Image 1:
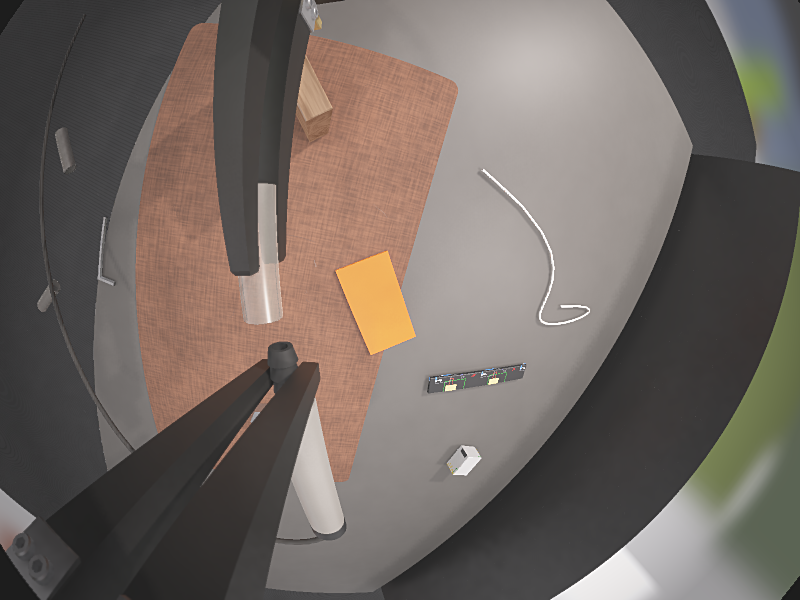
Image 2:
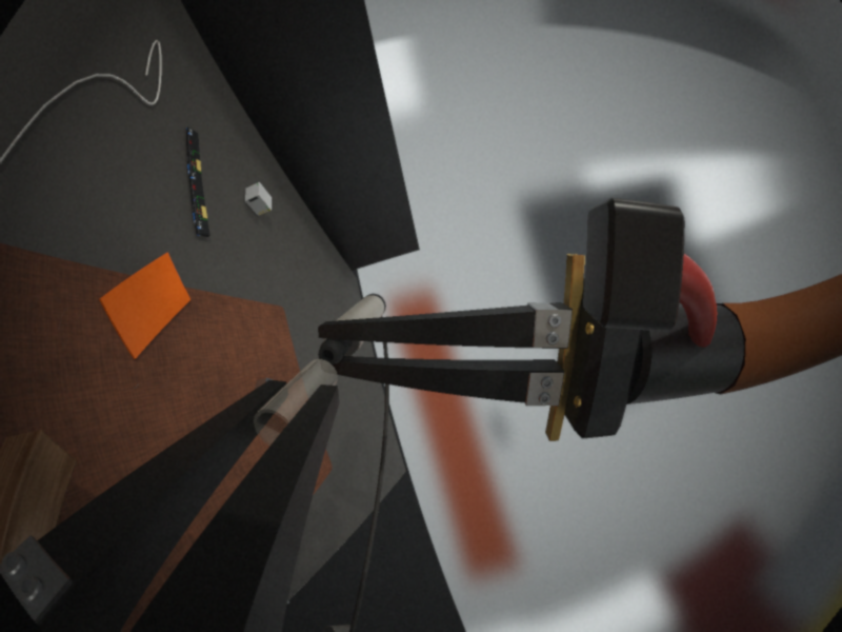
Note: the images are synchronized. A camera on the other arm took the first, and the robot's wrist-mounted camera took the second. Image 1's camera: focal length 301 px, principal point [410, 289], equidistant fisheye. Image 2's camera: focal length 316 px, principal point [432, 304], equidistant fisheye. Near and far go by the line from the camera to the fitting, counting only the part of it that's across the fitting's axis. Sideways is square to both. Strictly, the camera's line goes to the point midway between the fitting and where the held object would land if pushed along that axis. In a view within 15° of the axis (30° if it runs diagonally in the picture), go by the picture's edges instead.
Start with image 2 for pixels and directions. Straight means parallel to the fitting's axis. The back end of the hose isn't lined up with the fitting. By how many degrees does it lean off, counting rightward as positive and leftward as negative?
-2°

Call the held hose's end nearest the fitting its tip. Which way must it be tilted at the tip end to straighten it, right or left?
left

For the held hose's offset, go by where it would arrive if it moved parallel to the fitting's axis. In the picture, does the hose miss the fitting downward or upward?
It misses downward in the picture.

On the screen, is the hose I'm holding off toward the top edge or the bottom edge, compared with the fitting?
bottom

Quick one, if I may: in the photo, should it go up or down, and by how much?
Up, 4.6 mm
